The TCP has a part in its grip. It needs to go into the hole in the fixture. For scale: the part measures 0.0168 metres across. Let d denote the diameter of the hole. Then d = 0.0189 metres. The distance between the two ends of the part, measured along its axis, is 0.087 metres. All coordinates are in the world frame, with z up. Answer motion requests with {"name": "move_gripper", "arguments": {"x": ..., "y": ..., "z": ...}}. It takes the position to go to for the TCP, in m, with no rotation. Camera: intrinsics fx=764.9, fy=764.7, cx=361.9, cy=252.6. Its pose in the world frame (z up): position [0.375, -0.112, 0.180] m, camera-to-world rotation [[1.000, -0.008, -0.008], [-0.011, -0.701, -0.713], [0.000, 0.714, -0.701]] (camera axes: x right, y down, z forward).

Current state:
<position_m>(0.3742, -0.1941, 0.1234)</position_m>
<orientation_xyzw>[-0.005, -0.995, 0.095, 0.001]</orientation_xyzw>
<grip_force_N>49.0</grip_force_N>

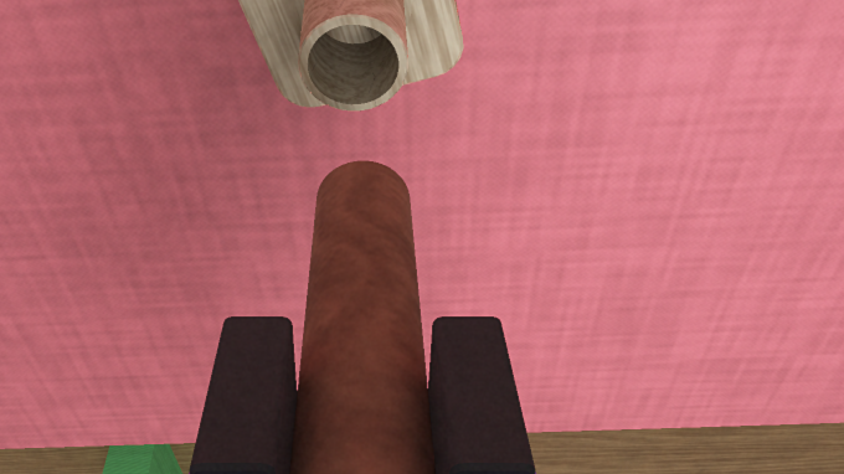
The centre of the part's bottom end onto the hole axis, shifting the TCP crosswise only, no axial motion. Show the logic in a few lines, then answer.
Now at (0.3742, -0.1941, 0.1234)
Move by (-0.0020, 0.0056, 0.0000)
x: 0.3742 - 0.0020 = 0.3722
y: -0.1941 + 0.0056 = -0.1885
z: 0.1234 + 0.0000 = 0.1234
=> {"name": "move_gripper", "arguments": {"x": 0.3722, "y": -0.1885, "z": 0.1234}}

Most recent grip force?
49.0 N

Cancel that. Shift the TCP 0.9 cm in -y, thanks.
{"name": "move_gripper", "arguments": {"x": 0.3742, "y": -0.2031, "z": 0.1234}}
